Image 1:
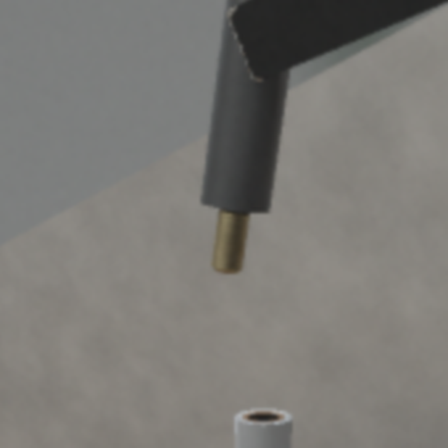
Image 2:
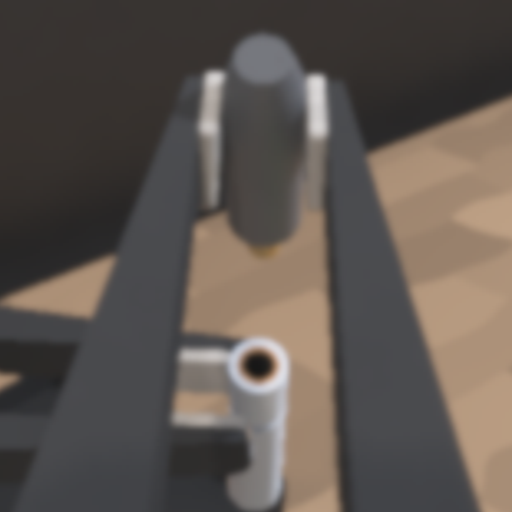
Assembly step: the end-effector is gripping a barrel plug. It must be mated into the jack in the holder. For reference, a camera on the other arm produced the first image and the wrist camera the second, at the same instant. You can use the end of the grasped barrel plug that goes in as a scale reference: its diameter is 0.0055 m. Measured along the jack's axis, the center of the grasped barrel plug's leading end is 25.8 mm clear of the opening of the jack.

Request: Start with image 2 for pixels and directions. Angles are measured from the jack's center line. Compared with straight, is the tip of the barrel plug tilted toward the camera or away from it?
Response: The tip is tilted 8.2° away from the camera.
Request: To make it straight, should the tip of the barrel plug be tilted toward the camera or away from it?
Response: The tip should be tilted 8.2° toward the camera.
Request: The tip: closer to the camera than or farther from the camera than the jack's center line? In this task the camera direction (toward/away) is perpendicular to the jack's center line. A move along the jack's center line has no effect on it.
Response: farther
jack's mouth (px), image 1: (263, 417)
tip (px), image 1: (226, 272)
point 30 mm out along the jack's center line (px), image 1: (263, 247)
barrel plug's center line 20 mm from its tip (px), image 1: (242, 153)
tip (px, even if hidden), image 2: (264, 246)
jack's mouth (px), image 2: (258, 365)
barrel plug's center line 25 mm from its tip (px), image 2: (263, 167)
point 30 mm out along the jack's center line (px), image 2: (262, 264)
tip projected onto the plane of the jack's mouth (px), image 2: (261, 332)
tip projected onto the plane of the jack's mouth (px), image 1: (227, 417)
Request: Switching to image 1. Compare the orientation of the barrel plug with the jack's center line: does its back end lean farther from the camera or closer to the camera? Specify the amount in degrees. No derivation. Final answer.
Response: 0.7° closer
